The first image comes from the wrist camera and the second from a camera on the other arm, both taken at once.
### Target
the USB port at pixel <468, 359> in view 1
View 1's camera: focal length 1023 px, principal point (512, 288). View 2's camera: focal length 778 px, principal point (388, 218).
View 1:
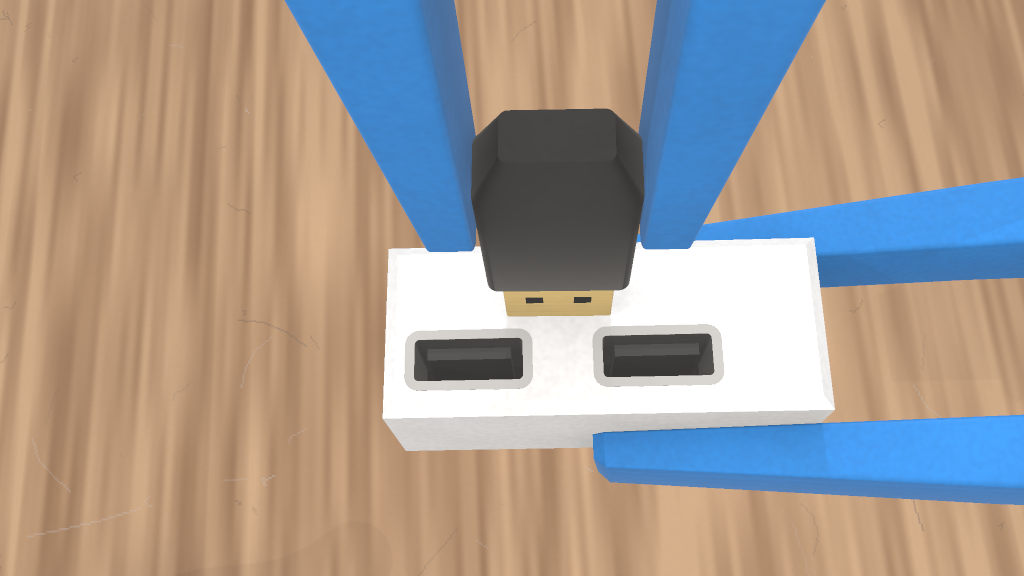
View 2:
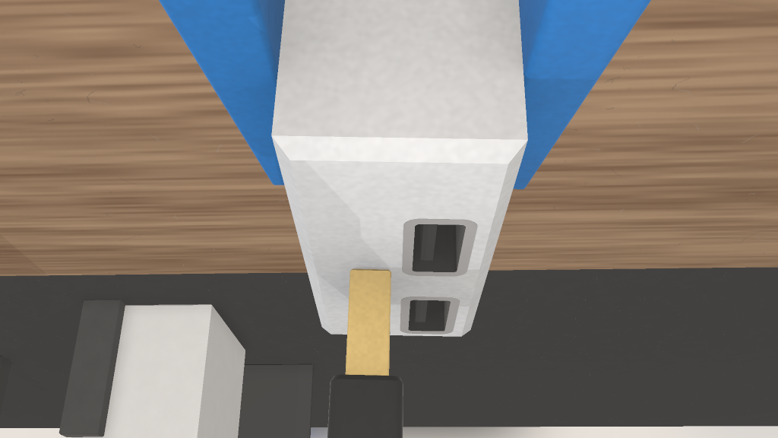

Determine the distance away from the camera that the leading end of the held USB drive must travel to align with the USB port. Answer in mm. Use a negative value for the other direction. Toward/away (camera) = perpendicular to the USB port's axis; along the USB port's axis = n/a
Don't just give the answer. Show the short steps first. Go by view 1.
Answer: View 1: leading end at (558, 298), USB port at (468, 359)
View 2: leading end at (371, 287), USB port at (428, 316)
Let g be the gap along the axis, d the offset away from view 1's camera, and s the offset to the right in view 1
s ≈ 11.2 mm
In view 1 it looks 3.7 mm out along the axis: 0.29 g + 0.94 d - 0.16 s = 3.7
In view 2 it looks -3.3 mm out along the axis: 0.95 g + 0.03 d - 0.32 s = -3.3
Solving: g = 0.1 mm, d = 5.8 mm
Final answer: -5.8
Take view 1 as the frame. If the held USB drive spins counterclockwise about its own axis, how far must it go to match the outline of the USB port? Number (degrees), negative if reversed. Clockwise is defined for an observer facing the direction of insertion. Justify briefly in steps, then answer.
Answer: Across its leading end, its midline runs from (506, 298) to (610, 297)
Matched to the USB port, that would run from (506, 299) to (610, 297)
So it's rolled about 1° clockwise
Final answer: 1
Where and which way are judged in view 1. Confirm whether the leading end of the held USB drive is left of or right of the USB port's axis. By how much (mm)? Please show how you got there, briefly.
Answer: Leading end at (558, 298), USB port at (468, 359)
Gap along the axis ≈ 0.1 mm
Pushed straight in, it lands at (558, 298)
Its miss has a component of 97.7 px right
Scale that way ≈ 8.68 px/mm
Offset = 97.7 / 8.68 = 11.3 mm
Final answer: Right, 11.3 mm
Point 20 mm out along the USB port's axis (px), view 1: (450, 300)
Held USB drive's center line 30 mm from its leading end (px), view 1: (557, 183)
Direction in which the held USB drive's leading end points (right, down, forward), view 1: [0.05, 0.35, 0.94]
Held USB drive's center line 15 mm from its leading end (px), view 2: (366, 418)
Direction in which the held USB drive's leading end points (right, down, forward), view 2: [0.02, -0.90, 0.43]
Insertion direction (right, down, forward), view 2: [0.02, -0.90, 0.43]
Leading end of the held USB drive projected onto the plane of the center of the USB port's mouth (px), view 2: (371, 286)
